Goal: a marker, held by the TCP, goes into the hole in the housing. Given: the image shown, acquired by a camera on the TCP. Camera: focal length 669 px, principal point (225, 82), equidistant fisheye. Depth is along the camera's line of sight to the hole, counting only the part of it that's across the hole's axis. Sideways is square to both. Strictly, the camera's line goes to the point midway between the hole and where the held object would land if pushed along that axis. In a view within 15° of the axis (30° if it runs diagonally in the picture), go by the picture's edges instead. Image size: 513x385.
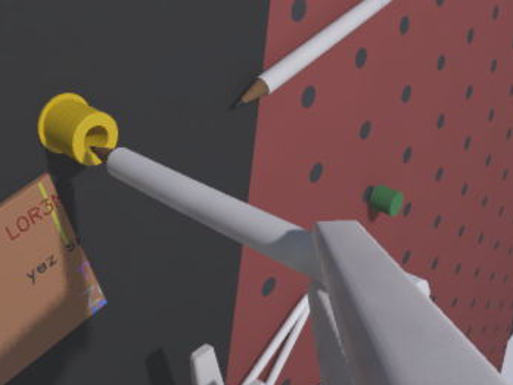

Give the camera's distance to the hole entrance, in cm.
26.3 cm
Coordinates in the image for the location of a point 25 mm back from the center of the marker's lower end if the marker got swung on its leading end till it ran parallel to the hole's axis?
(130, 168)
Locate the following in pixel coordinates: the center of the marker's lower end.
(90, 147)
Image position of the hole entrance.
(96, 139)
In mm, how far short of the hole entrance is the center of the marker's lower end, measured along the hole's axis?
3.1 mm
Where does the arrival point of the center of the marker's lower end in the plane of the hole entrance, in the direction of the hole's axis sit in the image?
(85, 144)
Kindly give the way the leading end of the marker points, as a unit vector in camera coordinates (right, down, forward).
[-0.67, -0.19, 0.72]
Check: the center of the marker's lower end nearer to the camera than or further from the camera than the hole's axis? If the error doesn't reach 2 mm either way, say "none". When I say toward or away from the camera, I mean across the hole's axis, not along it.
Nearer
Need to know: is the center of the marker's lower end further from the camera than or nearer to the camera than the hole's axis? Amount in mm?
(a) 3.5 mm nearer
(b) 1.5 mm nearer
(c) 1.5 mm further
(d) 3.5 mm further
a
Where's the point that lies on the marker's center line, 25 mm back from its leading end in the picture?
(126, 165)
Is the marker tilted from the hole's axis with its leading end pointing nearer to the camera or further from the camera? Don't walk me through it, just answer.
Further
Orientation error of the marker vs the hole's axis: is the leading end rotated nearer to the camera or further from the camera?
Further
